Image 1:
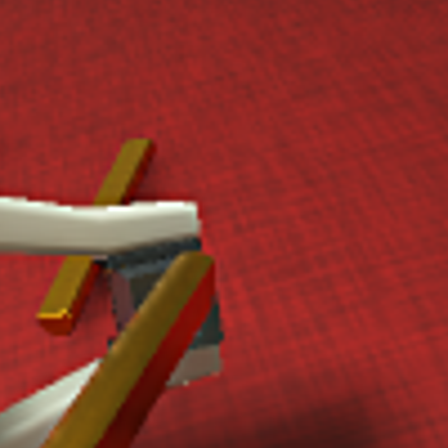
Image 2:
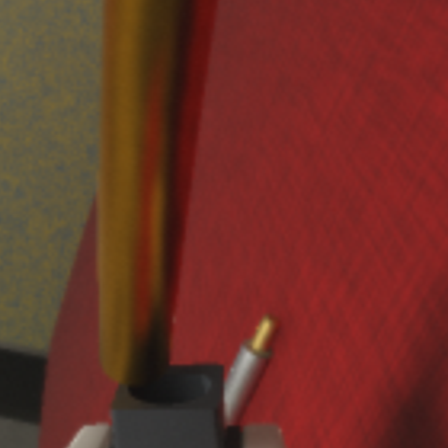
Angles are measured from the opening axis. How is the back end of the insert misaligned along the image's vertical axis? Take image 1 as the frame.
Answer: Tilted down
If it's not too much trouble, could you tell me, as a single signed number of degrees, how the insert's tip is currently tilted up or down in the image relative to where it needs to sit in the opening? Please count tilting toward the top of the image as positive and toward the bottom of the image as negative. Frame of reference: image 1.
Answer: +14°
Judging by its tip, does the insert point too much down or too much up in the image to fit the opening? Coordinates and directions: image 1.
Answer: up
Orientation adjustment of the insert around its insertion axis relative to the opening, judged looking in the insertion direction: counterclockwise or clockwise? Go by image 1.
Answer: counterclockwise
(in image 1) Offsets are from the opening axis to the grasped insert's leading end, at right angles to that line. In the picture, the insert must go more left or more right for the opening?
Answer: More left
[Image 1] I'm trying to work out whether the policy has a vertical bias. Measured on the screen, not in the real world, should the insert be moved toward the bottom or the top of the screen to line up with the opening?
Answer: Bottom
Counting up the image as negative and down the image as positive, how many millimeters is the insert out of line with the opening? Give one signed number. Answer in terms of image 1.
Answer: -5.7 mm
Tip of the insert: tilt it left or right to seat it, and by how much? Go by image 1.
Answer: Left by 29°
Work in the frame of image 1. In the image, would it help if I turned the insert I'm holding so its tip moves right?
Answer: No
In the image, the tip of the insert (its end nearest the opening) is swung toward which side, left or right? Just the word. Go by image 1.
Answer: right
